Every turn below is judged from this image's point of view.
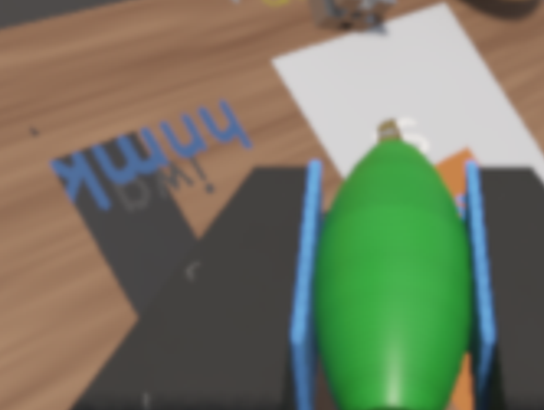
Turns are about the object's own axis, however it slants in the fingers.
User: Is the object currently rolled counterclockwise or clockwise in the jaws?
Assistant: counterclockwise
